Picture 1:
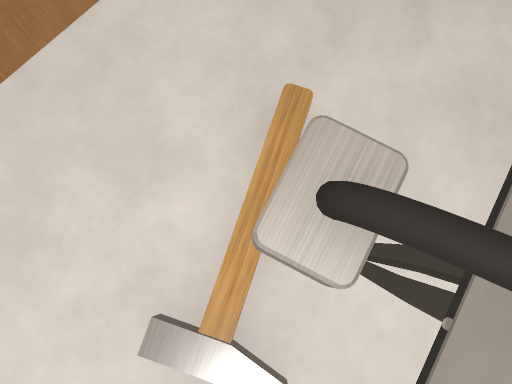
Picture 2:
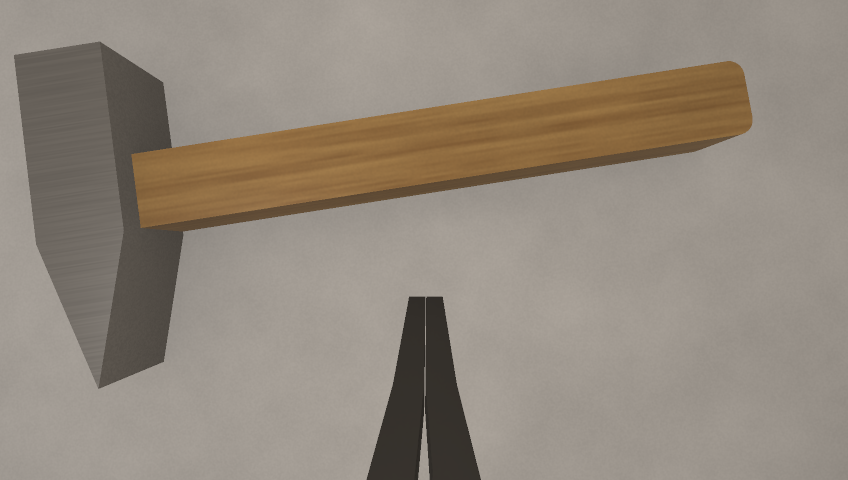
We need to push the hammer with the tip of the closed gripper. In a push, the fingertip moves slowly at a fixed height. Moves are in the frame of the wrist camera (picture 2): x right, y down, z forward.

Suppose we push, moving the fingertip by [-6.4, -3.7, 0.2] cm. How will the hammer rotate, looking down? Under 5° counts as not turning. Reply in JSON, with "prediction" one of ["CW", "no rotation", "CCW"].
{"prediction": "CCW"}

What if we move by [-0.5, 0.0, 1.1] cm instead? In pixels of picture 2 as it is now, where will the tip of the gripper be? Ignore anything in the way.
[409, 302]

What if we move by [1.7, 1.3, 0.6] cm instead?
[481, 346]
